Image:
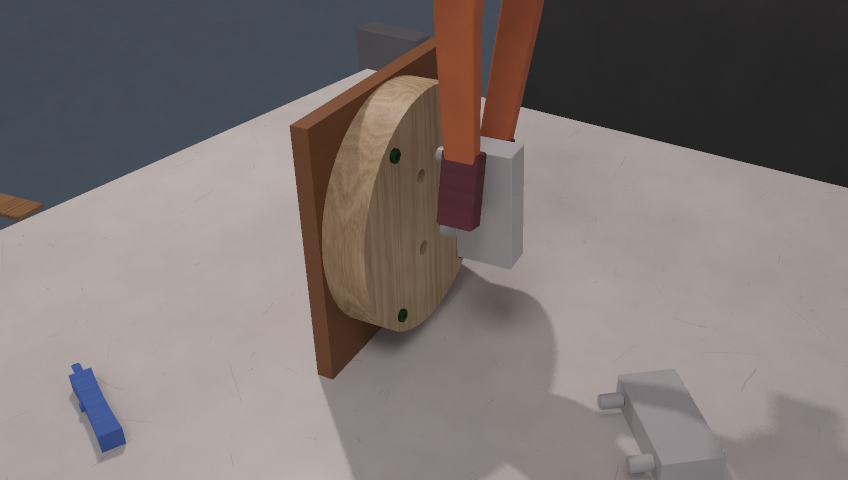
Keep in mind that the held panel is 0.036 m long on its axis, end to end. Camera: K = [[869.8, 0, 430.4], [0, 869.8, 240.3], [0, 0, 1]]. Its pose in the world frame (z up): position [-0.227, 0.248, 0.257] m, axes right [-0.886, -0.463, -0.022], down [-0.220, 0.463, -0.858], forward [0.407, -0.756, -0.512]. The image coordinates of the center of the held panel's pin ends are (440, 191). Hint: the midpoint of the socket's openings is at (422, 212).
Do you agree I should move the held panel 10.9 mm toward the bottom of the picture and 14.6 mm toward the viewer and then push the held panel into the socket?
Not yet. That move goes the wrong way. Turn the held panel 3 degrees clockwise, as seen from its rear end. Move the held panel 10.9 mm toward the bottom of the picture and 14.6 mm away from the viewer. Then slide it straight in.
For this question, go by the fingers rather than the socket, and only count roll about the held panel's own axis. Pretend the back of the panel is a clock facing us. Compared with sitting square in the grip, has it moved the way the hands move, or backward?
It has moved backward, 15°.
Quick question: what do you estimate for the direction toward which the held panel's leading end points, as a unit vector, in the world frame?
[1.00, 0.00, 0.00]
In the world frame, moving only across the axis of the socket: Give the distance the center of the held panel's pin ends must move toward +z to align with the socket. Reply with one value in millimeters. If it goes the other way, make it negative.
-16.9
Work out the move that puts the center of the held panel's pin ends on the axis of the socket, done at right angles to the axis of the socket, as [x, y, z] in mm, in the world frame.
[0.0, -6.8, -16.9]
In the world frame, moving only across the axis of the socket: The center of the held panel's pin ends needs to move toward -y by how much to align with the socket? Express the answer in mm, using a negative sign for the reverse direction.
6.8
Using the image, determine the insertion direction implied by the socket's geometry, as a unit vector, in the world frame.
[1.00, 0.00, 0.00]
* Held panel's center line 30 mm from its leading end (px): (504, 205)
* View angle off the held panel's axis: 66 degrees
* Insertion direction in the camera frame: [-0.89, -0.22, 0.41]
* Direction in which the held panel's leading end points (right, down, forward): [-0.89, -0.22, 0.41]
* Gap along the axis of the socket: 12.8 mm
